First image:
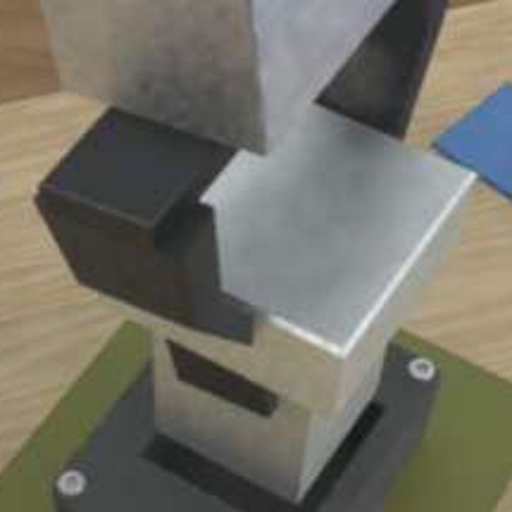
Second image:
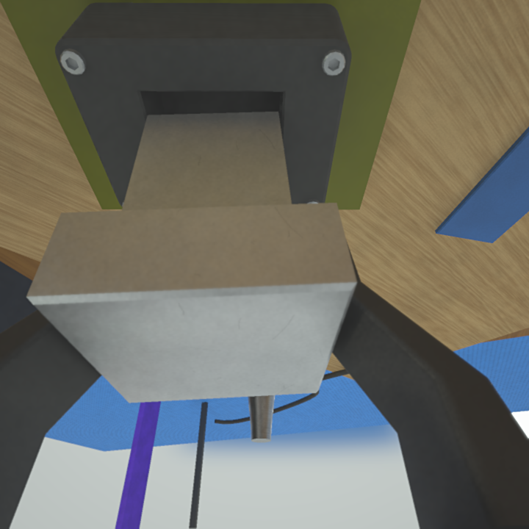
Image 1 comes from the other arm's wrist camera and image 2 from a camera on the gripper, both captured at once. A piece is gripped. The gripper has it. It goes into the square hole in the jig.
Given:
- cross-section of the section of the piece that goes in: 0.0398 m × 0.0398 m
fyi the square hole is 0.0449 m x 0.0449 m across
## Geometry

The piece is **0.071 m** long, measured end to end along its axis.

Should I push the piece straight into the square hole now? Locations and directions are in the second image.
No. Swing the piece's rear end 3° left, pivoting on its tip. Then slide it straight in.
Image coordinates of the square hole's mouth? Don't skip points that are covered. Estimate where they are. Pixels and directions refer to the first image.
(264, 430)
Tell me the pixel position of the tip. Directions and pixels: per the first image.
(267, 409)
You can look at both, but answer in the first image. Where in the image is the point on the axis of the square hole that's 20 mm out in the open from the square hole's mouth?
(267, 385)
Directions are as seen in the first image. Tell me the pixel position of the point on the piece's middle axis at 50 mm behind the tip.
(281, 272)
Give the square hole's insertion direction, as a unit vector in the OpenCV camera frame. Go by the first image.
[0.01, 0.47, 0.88]
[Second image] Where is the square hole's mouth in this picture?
(218, 153)
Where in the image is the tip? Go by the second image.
(219, 167)
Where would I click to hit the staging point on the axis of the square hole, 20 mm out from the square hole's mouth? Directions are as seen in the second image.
(213, 190)
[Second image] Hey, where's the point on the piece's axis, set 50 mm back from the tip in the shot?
(215, 285)
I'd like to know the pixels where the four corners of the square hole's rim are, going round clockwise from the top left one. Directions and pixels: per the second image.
(139, 92), (283, 92), (278, 199), (169, 199)
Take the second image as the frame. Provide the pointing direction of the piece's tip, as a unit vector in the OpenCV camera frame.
[-0.05, -0.79, 0.61]
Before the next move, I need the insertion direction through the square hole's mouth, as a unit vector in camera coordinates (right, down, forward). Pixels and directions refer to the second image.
[0.00, -0.80, 0.60]
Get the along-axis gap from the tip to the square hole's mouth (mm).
8 mm
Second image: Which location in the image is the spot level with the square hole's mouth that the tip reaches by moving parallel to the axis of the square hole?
(221, 153)
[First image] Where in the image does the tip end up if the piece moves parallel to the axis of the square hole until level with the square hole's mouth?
(265, 427)
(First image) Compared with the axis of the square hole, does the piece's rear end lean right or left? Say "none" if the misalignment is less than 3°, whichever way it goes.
none
